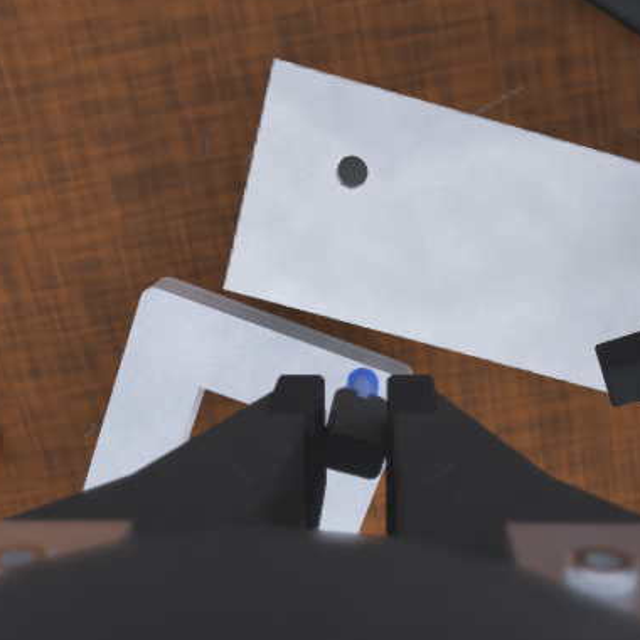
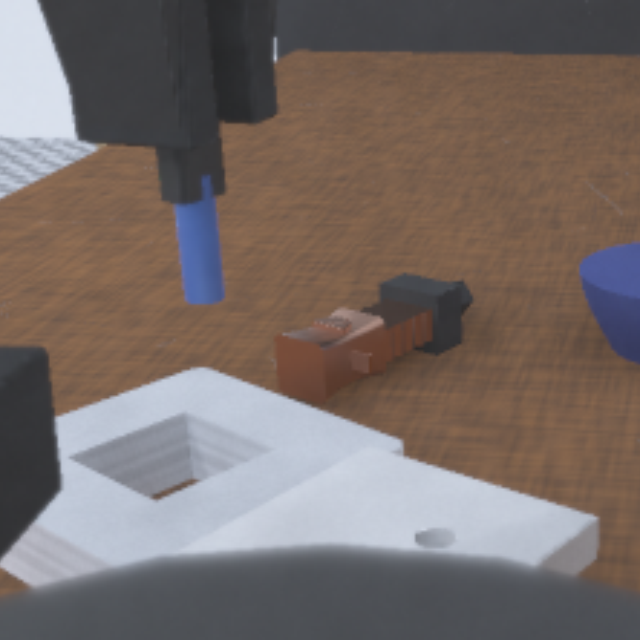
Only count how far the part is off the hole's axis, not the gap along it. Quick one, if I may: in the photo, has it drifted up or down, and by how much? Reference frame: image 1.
Down, 31.3 mm
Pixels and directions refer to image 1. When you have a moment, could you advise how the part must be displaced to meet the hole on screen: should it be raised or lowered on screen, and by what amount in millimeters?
Raised, 31.3 mm
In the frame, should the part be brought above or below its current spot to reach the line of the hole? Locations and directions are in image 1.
Above
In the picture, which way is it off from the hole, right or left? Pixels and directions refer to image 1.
right
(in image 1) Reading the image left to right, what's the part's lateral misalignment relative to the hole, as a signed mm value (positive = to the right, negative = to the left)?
+3.0 mm
